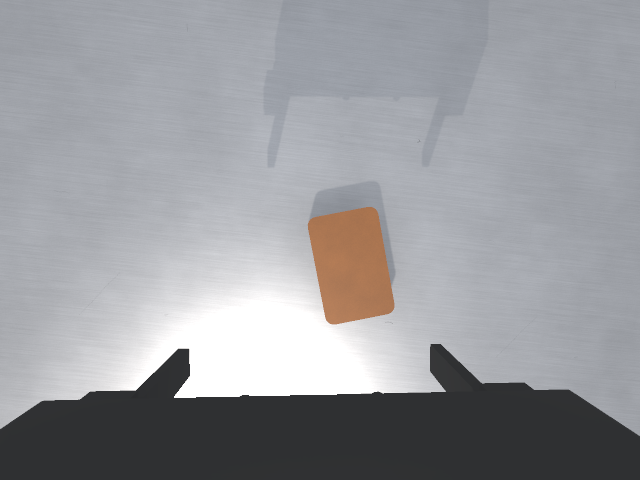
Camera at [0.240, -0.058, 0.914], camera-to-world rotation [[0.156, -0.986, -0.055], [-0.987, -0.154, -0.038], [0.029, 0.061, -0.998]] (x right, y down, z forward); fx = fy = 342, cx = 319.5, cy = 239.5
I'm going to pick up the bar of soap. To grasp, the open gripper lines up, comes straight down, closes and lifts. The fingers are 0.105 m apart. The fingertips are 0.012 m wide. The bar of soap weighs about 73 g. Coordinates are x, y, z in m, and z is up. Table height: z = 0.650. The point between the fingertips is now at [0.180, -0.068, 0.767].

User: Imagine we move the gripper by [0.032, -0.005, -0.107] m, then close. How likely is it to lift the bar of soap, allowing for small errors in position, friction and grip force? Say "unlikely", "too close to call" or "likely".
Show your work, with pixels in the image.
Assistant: Open fingertips: [252, 261] and [392, 259]
Their height above the table: 0.010 m
Way in: clear.
The fingers overlap it by 0.013 m from their tips.
Width at the pads: 0.052 m
Once gripped, the pads press on it about 5° from head-on.
Weight: about 73 g
Center of mass: [349, 264], 0.003 m horizontally from the middle of where it's gripped
The pads can hold that.
Answer: likely
